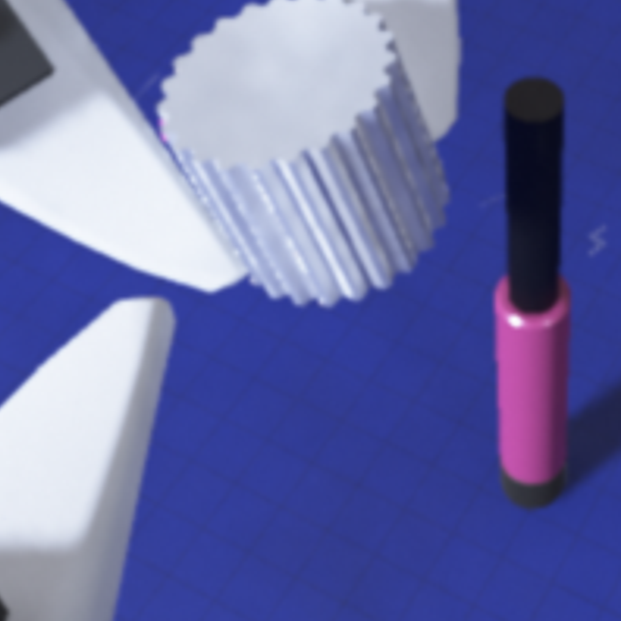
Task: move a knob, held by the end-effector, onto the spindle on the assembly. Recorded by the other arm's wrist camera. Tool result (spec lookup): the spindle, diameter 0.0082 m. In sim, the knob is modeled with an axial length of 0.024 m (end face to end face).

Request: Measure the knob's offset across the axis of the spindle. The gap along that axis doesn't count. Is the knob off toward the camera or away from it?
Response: toward
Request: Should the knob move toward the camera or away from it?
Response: away
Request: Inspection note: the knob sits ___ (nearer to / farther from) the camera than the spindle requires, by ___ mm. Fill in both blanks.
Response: Nearer to, 21.2 mm
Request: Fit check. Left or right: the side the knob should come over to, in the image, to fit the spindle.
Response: Right
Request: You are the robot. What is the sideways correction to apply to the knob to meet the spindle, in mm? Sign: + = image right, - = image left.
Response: +24.9 mm
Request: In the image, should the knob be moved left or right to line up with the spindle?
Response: Right
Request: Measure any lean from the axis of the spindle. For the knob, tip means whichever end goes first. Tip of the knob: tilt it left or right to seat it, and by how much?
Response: Left by 11°
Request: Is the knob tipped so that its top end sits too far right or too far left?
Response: left
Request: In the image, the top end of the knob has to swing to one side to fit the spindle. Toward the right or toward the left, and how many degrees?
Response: Toward the right, 11°
